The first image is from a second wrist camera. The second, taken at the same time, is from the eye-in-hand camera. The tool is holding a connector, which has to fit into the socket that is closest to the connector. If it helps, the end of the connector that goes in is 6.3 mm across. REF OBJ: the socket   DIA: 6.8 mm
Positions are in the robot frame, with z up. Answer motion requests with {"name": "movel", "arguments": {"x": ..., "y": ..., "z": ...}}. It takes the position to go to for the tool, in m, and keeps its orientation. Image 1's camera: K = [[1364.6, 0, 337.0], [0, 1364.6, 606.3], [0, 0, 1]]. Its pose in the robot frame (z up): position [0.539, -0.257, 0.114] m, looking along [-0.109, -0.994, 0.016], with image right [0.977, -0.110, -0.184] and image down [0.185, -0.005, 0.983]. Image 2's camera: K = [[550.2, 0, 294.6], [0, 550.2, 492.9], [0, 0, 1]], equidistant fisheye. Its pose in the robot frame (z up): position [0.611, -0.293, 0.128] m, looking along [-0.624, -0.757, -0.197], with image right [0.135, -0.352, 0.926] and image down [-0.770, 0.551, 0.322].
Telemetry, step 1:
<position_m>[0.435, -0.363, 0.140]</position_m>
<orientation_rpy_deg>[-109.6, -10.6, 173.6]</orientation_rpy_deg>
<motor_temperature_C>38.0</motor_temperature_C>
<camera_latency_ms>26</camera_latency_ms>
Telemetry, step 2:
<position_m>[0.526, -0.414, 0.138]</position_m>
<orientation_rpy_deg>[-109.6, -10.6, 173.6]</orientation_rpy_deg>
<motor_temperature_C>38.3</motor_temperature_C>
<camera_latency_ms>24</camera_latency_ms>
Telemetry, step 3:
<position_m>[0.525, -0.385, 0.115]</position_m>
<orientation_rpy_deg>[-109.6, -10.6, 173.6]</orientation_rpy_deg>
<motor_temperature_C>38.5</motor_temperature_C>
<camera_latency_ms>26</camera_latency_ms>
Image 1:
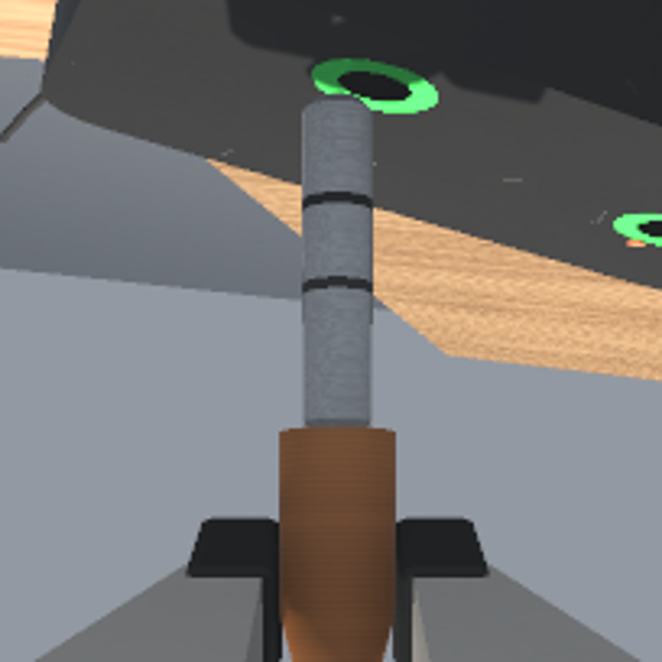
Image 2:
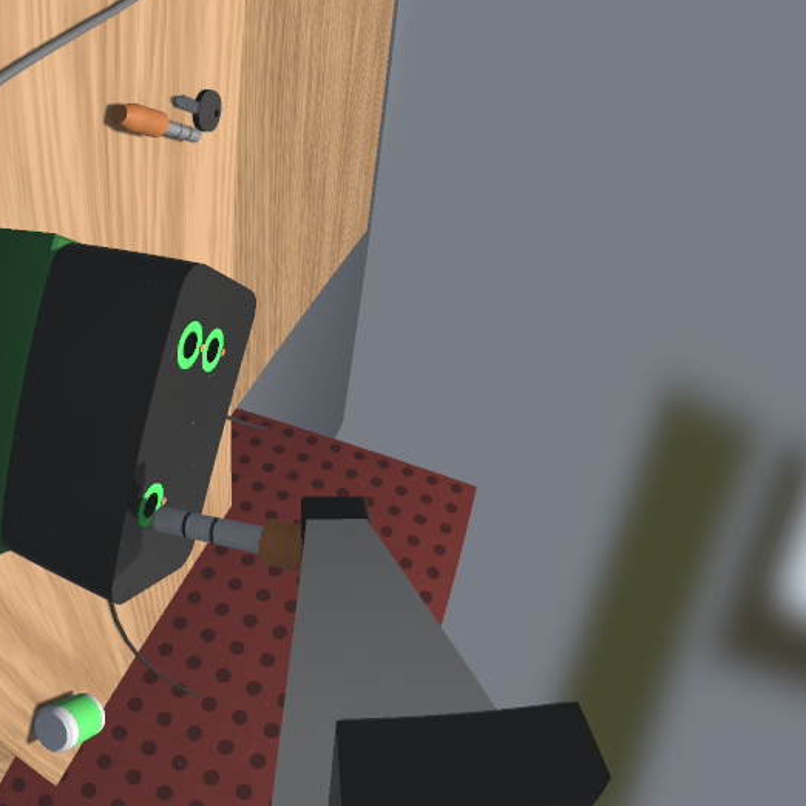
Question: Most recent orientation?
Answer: [-109.6, -10.6, 173.6]
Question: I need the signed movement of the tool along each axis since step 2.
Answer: [-0.001, 0.029, -0.023]
